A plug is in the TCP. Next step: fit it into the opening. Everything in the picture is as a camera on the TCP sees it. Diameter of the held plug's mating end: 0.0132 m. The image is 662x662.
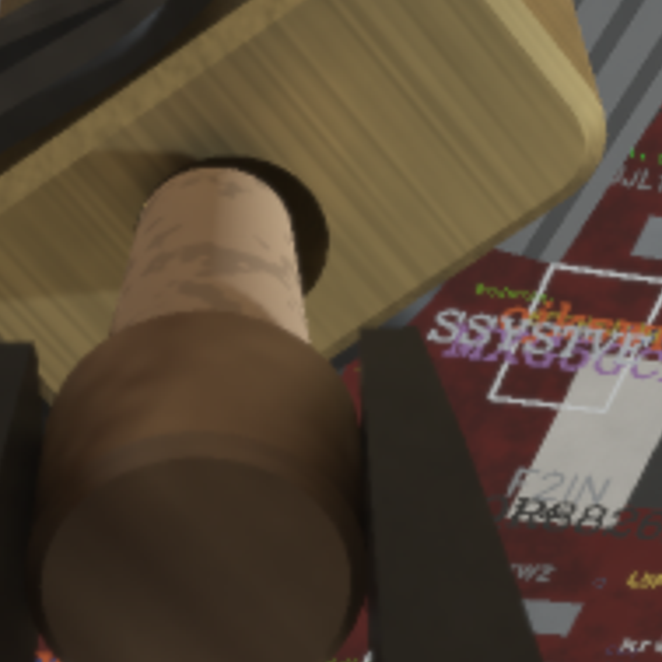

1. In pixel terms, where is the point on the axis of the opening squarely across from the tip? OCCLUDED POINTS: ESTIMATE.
(231, 260)

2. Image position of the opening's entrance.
(232, 242)

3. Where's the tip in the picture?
(214, 235)

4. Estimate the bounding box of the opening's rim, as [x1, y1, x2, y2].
[134, 155, 329, 326]

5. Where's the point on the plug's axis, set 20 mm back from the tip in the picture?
(207, 385)

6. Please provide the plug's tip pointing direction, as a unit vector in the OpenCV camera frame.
[-0.12, -0.40, 0.91]

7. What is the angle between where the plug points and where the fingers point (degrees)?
0.0

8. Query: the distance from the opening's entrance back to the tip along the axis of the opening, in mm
2.8

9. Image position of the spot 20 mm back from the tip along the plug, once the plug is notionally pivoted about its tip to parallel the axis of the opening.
(207, 385)

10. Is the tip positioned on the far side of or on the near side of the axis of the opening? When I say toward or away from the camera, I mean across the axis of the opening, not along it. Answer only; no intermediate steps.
Near side

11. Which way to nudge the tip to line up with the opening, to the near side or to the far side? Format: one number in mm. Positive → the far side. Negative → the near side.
1.9

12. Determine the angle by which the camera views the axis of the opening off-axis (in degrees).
27.5

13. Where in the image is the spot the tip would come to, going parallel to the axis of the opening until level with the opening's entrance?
(215, 217)

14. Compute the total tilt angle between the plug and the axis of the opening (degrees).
0.0
